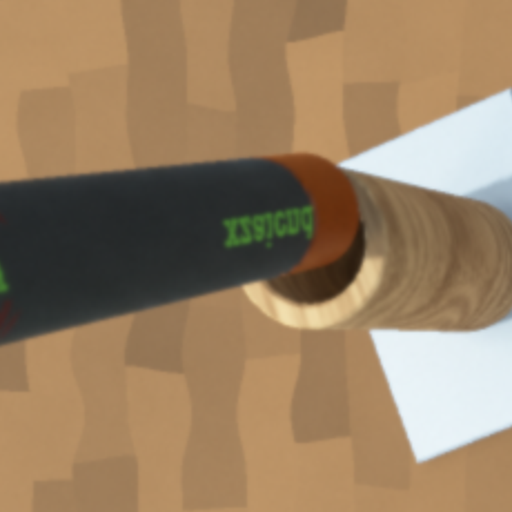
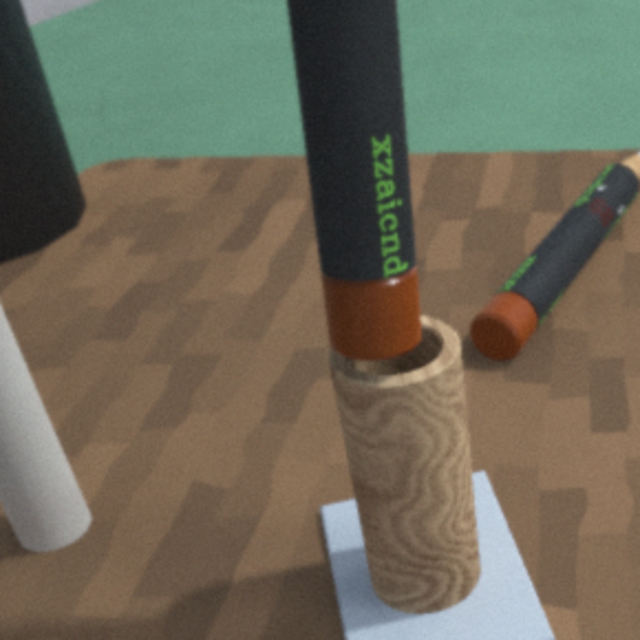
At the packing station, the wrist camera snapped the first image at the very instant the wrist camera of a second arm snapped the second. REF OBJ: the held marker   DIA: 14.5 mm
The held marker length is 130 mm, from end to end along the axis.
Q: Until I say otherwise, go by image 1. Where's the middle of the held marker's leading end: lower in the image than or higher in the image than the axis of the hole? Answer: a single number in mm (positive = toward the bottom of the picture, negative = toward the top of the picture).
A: -4.4
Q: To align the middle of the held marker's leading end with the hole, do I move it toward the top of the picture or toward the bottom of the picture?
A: down
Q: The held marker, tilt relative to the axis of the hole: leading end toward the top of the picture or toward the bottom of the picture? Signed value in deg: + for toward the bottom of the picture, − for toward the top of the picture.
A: -9
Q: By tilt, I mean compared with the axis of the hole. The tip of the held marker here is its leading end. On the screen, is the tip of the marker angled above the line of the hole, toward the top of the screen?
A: Yes
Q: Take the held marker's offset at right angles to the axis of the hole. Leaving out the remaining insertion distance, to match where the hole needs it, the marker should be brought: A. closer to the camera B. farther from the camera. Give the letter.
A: B
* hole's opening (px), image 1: [308, 244]
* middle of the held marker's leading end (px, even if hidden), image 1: [309, 209]
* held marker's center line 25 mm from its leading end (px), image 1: [203, 228]
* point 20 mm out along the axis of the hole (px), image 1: [226, 233]
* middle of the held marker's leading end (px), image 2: [376, 344]
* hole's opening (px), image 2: [394, 347]
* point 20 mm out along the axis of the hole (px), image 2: [378, 234]
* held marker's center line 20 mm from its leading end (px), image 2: [364, 219]
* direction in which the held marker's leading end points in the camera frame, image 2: [0.03, 0.88, 0.47]
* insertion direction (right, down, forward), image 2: [0.05, 0.79, 0.61]
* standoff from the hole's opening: 3.1 mm
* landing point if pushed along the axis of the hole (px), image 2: [379, 361]
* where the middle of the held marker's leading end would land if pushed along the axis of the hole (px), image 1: [320, 212]
